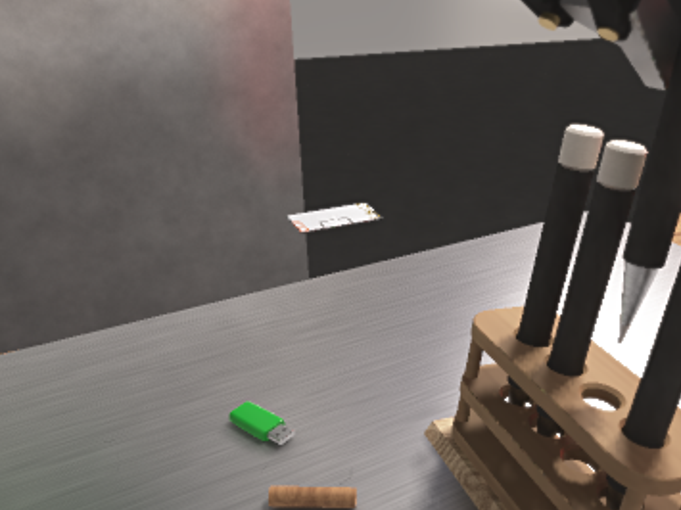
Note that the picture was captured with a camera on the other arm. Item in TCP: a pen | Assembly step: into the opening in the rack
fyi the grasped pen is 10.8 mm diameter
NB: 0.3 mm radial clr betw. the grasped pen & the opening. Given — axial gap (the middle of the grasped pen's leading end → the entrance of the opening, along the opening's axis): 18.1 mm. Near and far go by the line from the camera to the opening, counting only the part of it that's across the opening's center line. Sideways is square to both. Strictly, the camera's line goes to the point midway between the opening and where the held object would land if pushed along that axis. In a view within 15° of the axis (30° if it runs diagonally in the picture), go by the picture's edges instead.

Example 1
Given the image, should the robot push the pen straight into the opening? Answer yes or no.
Yes. It's lined up and straight, so guide it straight in.
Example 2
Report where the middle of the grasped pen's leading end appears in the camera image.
(619, 343)
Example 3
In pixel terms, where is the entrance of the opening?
(602, 395)
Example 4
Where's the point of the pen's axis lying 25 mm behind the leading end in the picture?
(643, 261)
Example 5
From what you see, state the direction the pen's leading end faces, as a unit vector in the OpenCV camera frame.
[-0.10, 0.89, 0.45]
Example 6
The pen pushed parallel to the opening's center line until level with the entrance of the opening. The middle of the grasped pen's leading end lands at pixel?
(602, 396)
